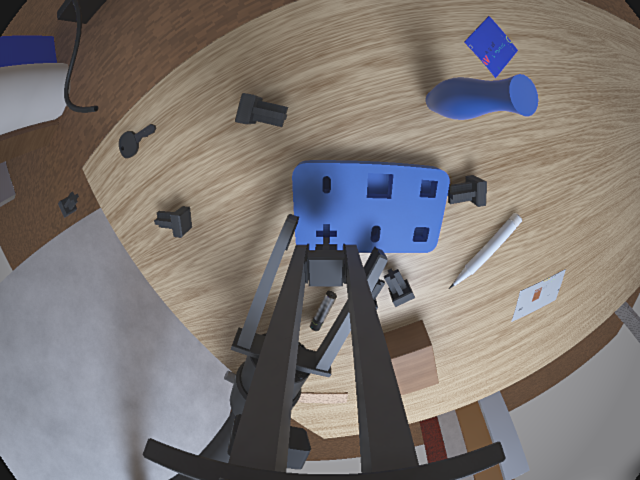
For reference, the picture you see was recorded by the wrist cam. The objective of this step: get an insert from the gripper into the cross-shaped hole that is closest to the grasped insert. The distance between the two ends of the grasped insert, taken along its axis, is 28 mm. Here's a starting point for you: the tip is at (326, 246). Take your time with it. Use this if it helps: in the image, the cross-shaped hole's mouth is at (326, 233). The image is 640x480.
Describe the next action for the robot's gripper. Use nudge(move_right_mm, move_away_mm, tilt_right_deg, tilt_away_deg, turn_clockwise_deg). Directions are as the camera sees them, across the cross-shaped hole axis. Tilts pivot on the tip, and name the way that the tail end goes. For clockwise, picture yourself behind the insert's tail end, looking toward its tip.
nudge(0.0, 0.4, 0, 0, 0)
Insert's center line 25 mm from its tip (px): (325, 270)
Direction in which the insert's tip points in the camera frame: [0.01, -0.48, 0.87]
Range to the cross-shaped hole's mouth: 16.4 cm
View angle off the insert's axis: 29.0°
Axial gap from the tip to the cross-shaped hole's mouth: 19.4 mm
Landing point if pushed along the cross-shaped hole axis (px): (326, 233)
